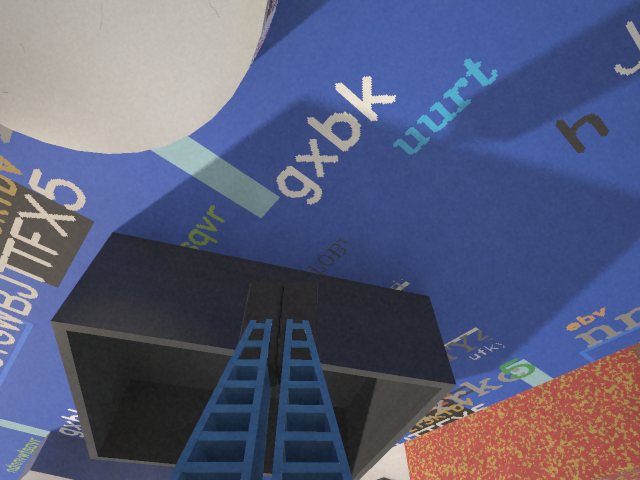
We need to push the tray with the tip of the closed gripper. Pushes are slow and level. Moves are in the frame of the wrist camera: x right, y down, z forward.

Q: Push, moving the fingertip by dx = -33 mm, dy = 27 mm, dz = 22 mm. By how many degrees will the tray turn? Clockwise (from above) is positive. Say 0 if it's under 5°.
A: -16

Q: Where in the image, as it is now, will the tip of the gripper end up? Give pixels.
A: (205, 354)

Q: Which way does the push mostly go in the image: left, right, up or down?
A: left

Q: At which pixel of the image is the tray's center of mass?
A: (256, 367)

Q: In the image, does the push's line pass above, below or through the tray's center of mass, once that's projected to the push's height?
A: Above it

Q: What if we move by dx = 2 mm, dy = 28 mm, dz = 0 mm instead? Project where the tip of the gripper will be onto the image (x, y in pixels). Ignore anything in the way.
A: (289, 377)

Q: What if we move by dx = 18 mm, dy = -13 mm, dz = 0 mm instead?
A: (336, 254)
